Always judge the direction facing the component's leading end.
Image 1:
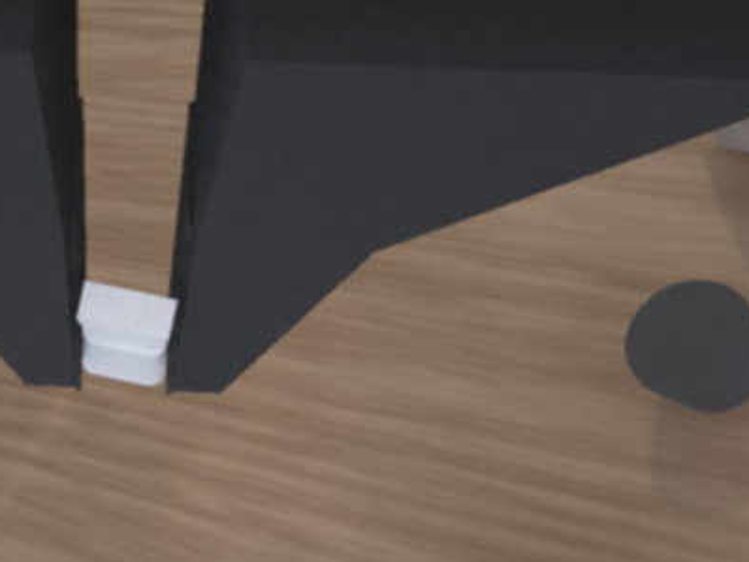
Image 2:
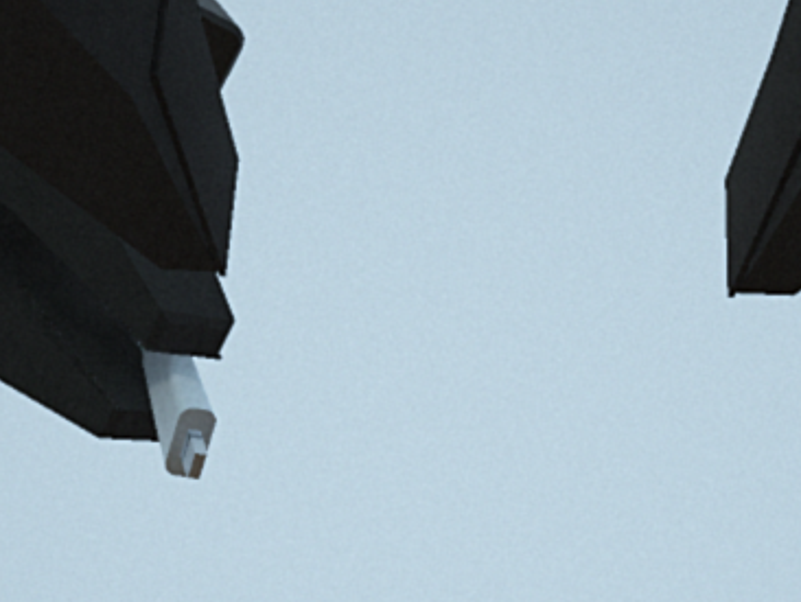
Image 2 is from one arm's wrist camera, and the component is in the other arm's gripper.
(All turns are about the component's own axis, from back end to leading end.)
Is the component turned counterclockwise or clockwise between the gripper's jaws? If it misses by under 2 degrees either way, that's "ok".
Counterclockwise
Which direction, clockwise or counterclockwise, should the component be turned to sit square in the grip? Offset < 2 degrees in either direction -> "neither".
Clockwise
